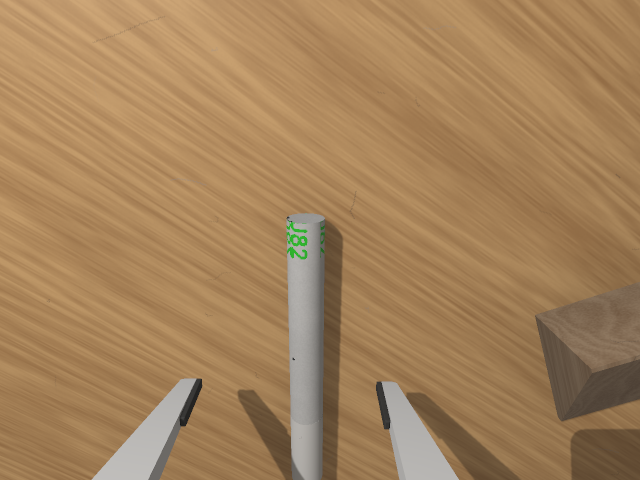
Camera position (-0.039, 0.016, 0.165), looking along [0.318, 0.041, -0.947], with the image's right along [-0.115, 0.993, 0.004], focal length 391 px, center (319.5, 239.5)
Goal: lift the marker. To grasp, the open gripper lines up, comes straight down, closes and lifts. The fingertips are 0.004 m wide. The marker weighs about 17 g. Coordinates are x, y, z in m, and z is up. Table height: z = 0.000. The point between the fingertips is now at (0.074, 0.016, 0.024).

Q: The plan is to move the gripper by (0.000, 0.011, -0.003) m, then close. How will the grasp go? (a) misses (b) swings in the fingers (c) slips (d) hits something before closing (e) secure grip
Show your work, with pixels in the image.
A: Open fingertips: (229, 379) and (400, 382)
Their height above the table: 0.022 m
Way in: clear.
Between the pads: nothing. They close 0.006 m short of it.
Answer: a
